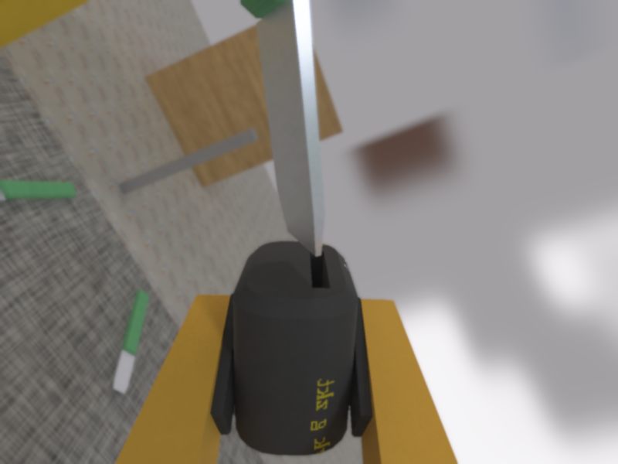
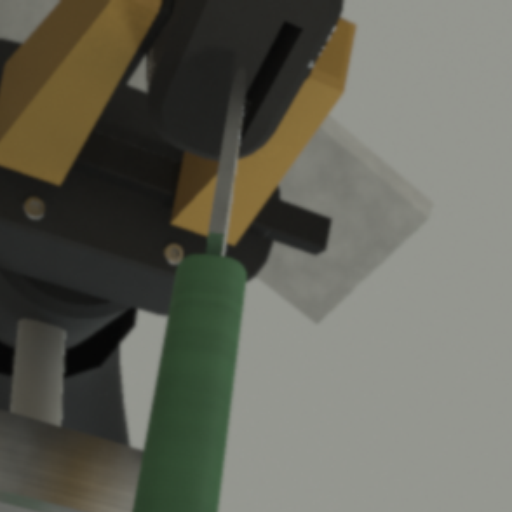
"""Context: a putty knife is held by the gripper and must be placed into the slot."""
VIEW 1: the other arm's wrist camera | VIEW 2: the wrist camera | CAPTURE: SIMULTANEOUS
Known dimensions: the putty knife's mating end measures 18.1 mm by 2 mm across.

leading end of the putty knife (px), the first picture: x=302, y=242
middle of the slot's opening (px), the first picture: x=318, y=267
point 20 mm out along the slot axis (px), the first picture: x=324, y=164
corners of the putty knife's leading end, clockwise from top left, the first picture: x=287, y=231, x=292, y=230, x=321, y=255, x=315, y=256
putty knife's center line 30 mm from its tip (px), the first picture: x=284, y=64
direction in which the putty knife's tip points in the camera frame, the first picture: [0.09, 0.93, 0.36]
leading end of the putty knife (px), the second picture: x=237, y=113
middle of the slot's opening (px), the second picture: x=261, y=84
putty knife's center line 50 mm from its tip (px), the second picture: x=199, y=363
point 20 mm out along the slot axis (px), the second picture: x=273, y=165
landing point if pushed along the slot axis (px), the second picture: x=234, y=91
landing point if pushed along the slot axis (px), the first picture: x=301, y=271

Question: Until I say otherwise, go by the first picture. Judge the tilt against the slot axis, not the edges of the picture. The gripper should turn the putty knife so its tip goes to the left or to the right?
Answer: So the tip goes to the left.

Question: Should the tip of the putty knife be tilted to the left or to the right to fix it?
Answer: The tip should be tilted to the left.

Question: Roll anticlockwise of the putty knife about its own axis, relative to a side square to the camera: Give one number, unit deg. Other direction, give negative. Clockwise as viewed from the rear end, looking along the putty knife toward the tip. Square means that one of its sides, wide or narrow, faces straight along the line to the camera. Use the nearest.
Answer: 20

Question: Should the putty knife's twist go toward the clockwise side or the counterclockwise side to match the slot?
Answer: clockwise

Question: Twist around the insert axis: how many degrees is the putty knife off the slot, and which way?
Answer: 22°, counterclockwise

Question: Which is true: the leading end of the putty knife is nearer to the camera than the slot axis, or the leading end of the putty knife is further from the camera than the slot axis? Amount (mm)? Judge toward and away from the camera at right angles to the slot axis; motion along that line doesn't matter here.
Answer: nearer, 2.7 mm

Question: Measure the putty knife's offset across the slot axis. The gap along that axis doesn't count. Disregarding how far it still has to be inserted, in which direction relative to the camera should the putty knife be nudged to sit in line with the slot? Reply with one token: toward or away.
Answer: away

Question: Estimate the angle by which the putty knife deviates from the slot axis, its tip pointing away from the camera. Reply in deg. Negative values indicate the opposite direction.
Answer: 5
